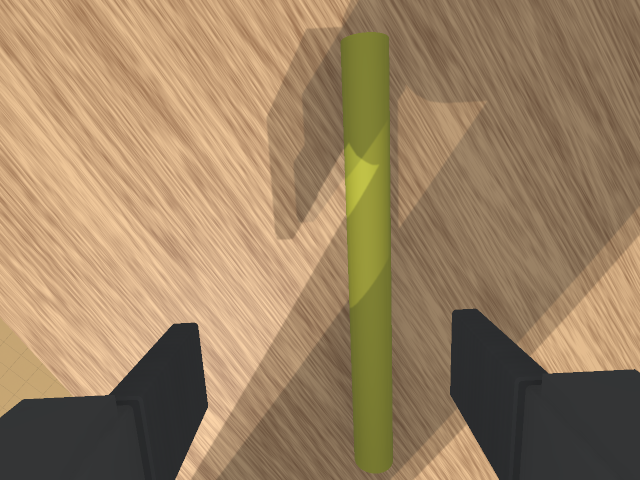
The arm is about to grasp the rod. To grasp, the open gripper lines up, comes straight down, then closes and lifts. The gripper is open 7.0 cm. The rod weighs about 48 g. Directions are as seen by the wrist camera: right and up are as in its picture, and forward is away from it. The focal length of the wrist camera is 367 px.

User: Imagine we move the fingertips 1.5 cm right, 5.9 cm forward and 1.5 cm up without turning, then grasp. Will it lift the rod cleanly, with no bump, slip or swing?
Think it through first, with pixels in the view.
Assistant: Open fingertips: (279, 287) and (436, 279)
Their height above the table: 1.0 cm
Way in: clear.
The fingers overlap it by 0.9 cm from their tips.
Width at the pads: 1.8 cm
Once gripped, the pads press on it about 5° from head-on.
Weight: about 48 g
Center of mass: (369, 273), 0.4 cm horizontally from the middle of where it's gripped
The pads can hold that.
Answer: Yes.

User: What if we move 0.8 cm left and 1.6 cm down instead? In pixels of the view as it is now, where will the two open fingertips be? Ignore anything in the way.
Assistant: (175, 421) and (422, 409)

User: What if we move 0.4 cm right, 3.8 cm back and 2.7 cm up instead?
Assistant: (161, 287) and (551, 268)

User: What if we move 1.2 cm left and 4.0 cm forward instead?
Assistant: (205, 330) and (382, 322)

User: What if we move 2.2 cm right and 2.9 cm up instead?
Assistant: (280, 263) and (526, 250)

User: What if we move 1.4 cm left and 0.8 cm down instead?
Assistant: (153, 393) and (399, 381)

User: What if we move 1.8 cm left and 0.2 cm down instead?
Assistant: (141, 374) and (387, 362)

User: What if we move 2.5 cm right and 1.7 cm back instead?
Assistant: (284, 391) and (580, 376)

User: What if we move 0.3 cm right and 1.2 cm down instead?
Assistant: (212, 409) and (459, 397)
